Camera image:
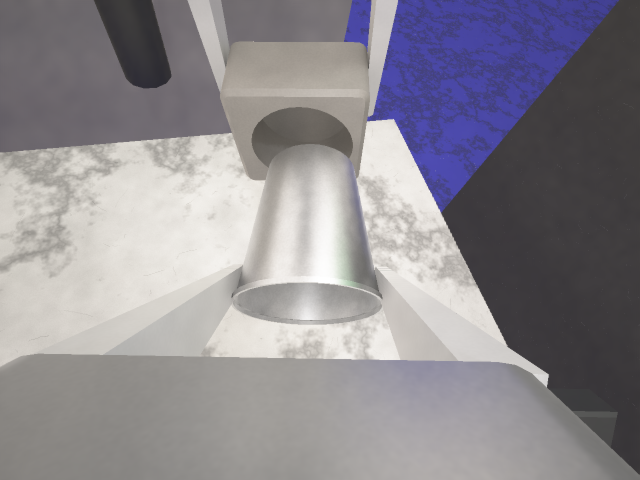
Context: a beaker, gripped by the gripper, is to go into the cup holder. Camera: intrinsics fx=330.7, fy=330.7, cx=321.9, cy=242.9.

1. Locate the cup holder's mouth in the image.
(302, 147)
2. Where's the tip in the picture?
(311, 174)
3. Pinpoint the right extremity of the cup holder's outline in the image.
(352, 150)
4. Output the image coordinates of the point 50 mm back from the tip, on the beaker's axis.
(309, 263)
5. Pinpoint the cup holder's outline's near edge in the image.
(303, 107)
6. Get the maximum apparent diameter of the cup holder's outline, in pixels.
101 px
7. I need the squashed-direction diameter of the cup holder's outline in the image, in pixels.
71 px
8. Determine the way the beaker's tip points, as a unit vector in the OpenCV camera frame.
[0.01, -0.89, 0.45]
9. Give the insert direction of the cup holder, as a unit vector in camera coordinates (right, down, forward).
[0.02, -0.90, 0.44]
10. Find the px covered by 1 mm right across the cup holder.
1.9
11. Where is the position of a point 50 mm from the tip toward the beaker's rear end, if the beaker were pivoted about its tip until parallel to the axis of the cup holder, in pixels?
(308, 263)
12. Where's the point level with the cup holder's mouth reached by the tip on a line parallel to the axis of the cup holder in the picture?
(312, 156)
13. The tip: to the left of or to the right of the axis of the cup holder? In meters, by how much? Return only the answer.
right, 0.0055 m
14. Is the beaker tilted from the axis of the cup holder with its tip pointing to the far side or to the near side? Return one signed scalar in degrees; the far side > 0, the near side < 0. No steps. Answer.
+1
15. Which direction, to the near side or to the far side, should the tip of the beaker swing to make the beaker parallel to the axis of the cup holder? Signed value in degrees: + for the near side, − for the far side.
+1
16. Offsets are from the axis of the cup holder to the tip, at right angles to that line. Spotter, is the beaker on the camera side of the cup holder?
No
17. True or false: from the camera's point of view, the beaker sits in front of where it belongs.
False
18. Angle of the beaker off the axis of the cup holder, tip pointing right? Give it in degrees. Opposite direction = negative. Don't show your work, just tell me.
-1
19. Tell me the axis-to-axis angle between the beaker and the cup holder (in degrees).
1°
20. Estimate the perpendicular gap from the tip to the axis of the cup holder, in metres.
0.0083 m
